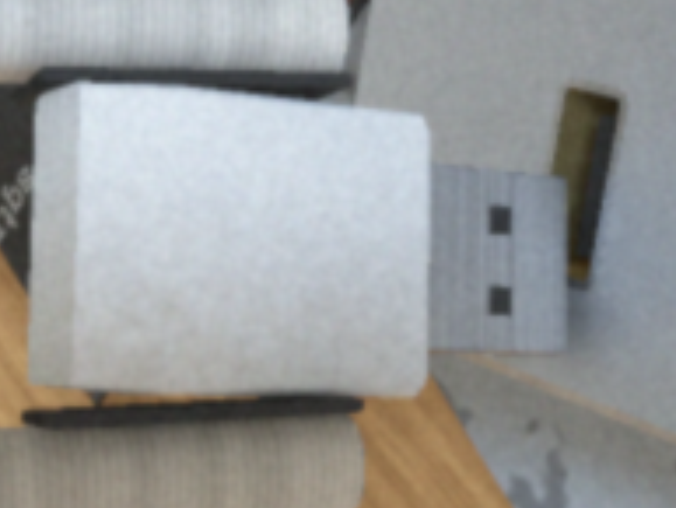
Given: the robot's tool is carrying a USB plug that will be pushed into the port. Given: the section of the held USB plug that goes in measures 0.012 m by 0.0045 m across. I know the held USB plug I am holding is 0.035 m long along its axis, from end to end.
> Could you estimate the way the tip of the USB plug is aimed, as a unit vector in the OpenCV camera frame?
[0.82, 0.06, 0.57]

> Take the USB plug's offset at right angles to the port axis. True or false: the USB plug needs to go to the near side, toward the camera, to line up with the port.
True

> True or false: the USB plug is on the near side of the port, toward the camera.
False

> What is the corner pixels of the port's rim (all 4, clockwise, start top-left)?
(566, 85), (622, 98), (588, 283), (534, 265)

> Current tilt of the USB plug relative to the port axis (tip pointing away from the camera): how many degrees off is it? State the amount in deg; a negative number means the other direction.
-10

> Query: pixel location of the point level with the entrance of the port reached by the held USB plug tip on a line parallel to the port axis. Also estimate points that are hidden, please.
(556, 266)

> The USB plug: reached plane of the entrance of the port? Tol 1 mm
yes

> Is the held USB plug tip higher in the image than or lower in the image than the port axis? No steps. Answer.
lower

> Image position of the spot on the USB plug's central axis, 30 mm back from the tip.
(140, 241)

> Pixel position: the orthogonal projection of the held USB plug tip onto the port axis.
(569, 183)

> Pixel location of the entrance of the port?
(577, 183)

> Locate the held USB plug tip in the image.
(548, 266)

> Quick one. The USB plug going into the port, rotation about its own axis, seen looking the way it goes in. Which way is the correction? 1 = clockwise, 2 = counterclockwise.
1

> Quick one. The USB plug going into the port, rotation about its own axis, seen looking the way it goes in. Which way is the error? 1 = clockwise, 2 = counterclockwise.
2

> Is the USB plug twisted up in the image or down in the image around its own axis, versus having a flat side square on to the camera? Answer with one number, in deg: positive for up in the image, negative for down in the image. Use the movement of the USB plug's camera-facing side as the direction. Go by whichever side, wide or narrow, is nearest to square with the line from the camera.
5

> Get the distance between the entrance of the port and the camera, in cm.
11.9 cm
